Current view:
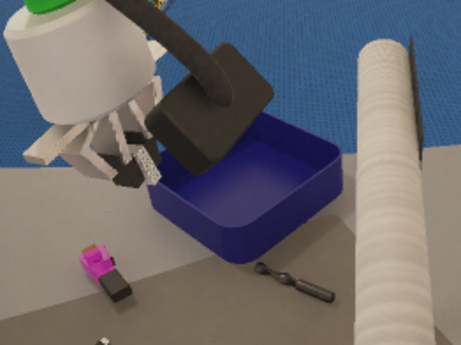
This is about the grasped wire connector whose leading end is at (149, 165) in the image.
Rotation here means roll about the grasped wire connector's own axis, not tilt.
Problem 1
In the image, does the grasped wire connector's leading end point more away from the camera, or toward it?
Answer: toward
